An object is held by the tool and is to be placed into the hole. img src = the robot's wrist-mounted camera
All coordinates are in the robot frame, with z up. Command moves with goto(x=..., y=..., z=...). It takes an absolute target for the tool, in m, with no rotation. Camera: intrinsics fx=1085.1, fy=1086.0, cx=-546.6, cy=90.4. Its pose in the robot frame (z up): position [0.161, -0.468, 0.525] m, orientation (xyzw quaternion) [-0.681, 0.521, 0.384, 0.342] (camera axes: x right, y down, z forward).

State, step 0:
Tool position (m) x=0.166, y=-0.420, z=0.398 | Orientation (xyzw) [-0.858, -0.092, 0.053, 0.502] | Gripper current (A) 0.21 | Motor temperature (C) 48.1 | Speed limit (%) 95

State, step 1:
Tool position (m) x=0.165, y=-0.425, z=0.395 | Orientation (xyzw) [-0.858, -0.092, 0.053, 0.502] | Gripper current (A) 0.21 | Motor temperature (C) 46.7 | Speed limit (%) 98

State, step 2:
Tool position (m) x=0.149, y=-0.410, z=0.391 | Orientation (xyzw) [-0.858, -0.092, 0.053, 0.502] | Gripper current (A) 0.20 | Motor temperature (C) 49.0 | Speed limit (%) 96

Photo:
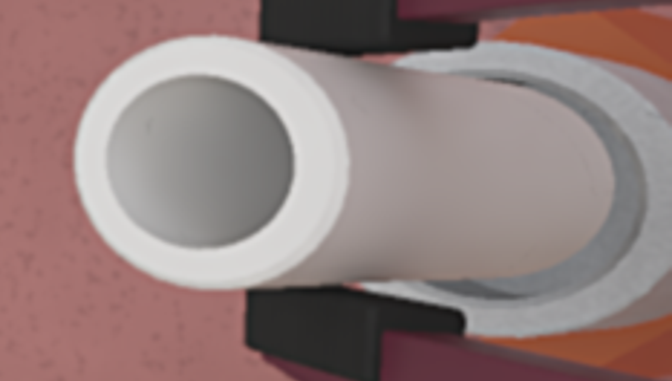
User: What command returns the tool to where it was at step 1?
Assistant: goto(x=0.165, y=-0.425, z=0.395)

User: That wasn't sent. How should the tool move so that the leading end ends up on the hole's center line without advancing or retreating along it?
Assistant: goto(x=0.148, y=-0.409, z=0.391)

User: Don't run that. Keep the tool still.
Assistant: goto(x=0.149, y=-0.410, z=0.391)
